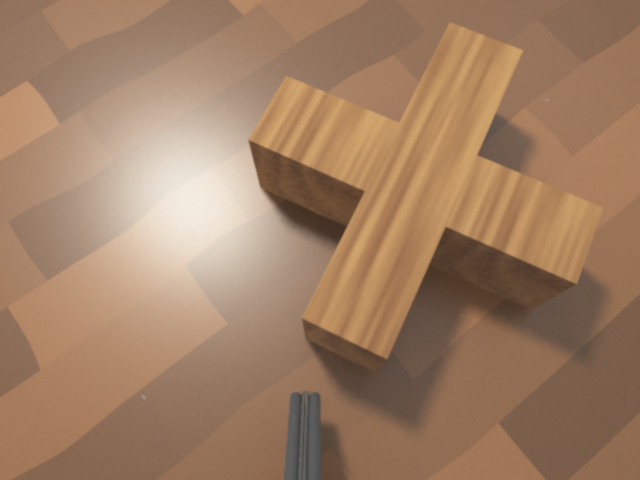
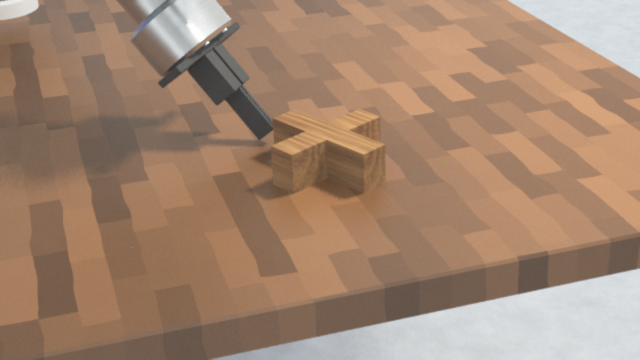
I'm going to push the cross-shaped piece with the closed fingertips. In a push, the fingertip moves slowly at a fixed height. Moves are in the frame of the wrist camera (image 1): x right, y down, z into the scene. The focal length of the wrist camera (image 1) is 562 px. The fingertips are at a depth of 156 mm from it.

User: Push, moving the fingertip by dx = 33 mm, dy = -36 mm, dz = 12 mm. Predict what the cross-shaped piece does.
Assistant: It slides, and turns counterclockwise by about 15° (seen from above).

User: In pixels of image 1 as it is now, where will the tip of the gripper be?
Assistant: (417, 285)

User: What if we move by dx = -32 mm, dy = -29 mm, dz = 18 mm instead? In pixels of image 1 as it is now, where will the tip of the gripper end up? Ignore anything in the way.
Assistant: (203, 306)

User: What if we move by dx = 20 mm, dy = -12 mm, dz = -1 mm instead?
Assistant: (376, 377)

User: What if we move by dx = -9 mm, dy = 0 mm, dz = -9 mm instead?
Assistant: (271, 430)
